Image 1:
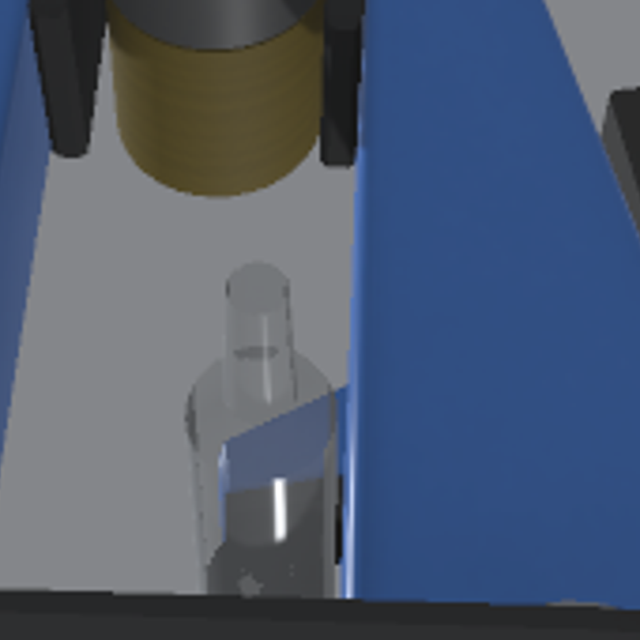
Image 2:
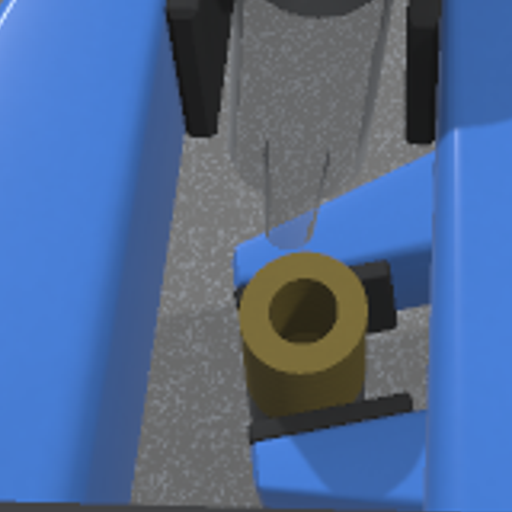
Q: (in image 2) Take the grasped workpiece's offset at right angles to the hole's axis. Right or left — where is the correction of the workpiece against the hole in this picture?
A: Right
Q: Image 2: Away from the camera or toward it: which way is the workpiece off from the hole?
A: toward
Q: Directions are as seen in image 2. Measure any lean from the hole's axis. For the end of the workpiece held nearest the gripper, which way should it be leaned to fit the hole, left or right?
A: left
